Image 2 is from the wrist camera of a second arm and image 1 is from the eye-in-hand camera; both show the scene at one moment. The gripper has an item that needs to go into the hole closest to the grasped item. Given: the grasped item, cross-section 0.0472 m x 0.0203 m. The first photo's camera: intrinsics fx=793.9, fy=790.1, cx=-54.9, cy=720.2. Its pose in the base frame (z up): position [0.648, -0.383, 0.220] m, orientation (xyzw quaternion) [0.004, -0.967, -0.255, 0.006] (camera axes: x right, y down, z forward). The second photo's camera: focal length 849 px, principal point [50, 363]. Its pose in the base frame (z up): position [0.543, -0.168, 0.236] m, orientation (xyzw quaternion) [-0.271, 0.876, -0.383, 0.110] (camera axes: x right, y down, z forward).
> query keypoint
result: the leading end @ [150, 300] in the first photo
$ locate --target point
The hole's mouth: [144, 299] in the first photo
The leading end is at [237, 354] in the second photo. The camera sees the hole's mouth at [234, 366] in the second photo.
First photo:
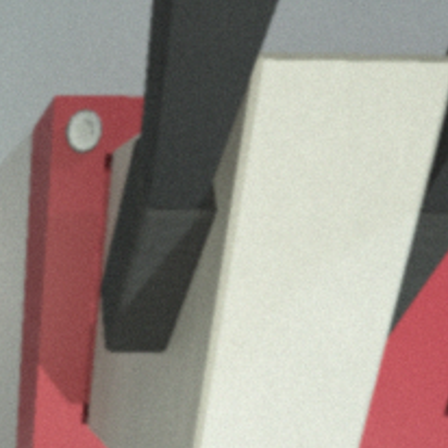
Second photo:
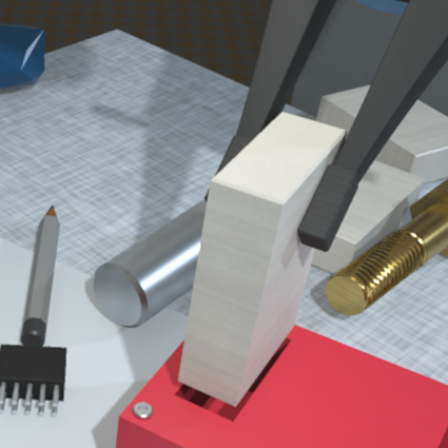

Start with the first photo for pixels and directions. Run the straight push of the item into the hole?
Yes. It's lined up and straight, so slide it straight in.
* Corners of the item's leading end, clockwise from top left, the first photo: [116, 156], [220, 158], [180, 424], [91, 423]
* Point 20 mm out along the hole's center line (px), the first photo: [169, 302]
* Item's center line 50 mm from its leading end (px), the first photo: [234, 310]
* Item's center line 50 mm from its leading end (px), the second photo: [265, 228]
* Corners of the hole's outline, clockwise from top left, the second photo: [236, 317], [291, 339], [233, 421], [174, 394]
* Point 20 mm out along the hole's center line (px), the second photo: [245, 321]
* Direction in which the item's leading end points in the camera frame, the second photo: [-0.01, 0.73, 0.68]
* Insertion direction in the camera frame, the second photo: [-0.02, 0.73, 0.68]
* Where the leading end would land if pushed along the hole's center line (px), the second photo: [234, 366]
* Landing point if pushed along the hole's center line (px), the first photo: [144, 299]
